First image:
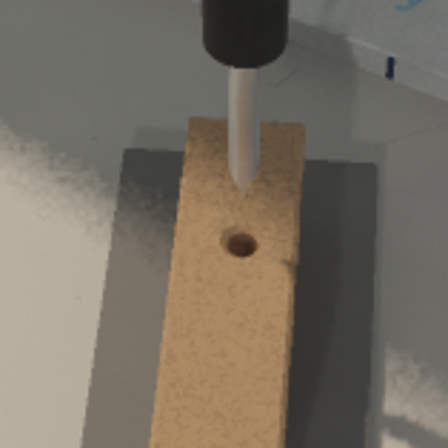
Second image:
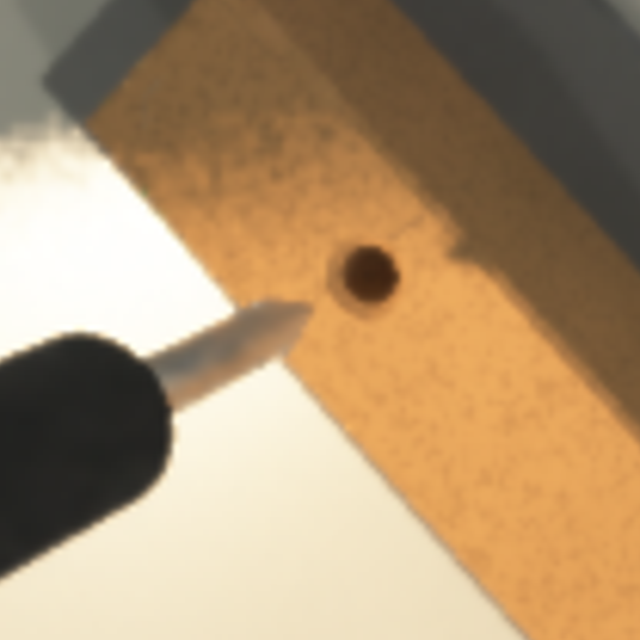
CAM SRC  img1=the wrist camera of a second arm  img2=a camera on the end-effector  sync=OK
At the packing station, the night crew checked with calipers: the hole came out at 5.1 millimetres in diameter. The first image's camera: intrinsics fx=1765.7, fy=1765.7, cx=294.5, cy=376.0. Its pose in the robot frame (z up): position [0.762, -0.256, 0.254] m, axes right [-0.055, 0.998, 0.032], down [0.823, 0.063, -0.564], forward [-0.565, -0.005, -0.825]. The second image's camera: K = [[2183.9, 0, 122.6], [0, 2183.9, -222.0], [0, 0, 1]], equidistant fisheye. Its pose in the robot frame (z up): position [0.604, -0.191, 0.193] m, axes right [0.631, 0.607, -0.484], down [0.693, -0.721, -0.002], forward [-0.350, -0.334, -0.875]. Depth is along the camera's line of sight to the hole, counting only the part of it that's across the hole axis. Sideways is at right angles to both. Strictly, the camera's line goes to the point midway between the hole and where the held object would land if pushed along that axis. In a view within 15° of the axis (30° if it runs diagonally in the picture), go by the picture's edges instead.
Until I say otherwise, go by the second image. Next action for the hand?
It's lined up and straight, so slide it straight in.
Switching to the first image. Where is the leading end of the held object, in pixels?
[243, 194]
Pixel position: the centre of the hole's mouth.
[242, 241]
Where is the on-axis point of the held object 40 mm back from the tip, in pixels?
[245, 6]
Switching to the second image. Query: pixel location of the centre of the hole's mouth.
[365, 277]
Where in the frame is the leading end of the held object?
[309, 308]
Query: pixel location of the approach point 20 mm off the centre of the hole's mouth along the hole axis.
[261, 331]
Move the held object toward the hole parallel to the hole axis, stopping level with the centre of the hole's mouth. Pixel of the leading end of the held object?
[367, 277]
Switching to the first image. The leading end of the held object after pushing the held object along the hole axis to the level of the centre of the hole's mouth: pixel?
[243, 241]
